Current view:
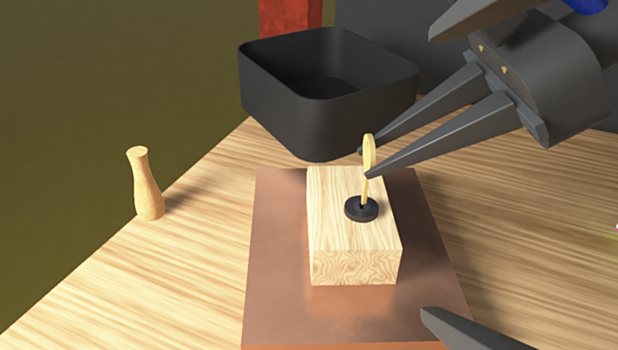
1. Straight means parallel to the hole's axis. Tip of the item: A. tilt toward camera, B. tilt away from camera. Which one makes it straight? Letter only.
A
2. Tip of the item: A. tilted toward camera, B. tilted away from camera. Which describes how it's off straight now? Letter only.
B
